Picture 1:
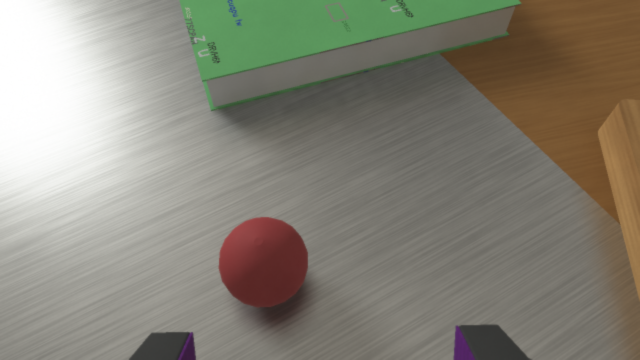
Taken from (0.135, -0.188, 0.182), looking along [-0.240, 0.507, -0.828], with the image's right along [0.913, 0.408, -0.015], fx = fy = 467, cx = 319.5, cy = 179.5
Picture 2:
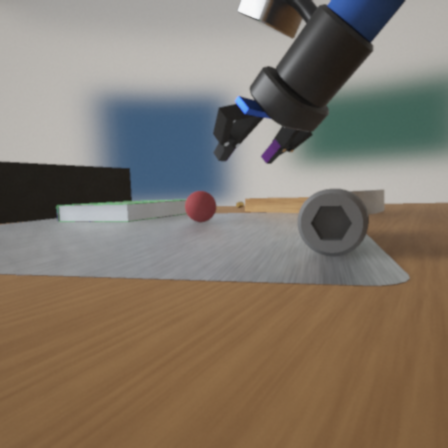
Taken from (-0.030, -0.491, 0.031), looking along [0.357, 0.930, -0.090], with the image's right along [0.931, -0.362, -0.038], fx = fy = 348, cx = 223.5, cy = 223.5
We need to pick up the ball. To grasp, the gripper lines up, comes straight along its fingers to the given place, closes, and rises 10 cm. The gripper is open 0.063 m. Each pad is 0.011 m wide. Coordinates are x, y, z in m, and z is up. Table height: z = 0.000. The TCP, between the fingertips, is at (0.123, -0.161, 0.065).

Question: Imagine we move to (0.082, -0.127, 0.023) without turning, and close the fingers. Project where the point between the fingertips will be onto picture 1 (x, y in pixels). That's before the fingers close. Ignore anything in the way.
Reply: (263, 249)

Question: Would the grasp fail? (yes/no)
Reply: no
